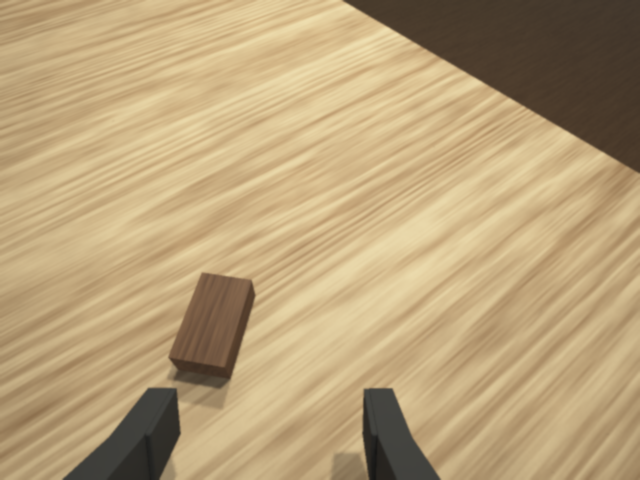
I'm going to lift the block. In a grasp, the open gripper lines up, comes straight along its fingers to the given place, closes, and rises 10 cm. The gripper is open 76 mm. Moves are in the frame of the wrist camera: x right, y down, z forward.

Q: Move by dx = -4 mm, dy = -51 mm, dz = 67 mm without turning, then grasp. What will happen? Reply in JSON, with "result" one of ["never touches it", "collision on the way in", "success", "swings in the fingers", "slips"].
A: {"result": "collision on the way in"}

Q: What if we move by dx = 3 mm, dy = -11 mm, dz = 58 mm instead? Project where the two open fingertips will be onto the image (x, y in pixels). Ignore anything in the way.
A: (219, 349) and (357, 349)

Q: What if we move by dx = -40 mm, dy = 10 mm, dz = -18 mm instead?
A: (55, 458) and (260, 459)

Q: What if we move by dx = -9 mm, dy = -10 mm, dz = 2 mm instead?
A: (159, 385) and (340, 386)
